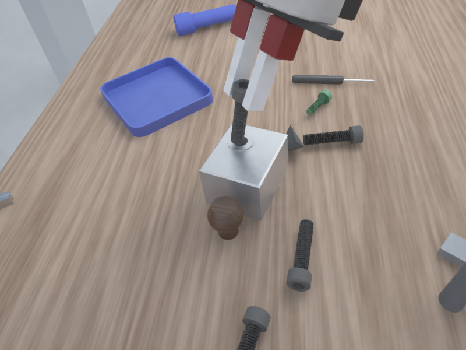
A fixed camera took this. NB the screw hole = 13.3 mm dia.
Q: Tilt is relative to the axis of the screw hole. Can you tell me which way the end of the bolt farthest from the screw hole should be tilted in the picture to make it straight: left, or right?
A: Left

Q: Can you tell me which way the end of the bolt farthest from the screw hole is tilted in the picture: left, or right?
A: Right

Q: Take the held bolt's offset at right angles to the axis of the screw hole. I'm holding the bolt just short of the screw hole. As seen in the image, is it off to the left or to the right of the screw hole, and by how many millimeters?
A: To the left, 3.2 mm

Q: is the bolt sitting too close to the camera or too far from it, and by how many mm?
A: too close to the camera, 2.9 mm

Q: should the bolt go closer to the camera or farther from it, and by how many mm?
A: farther from the camera, 2.9 mm

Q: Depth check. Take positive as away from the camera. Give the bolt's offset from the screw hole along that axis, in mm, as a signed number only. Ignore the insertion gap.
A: -2.9
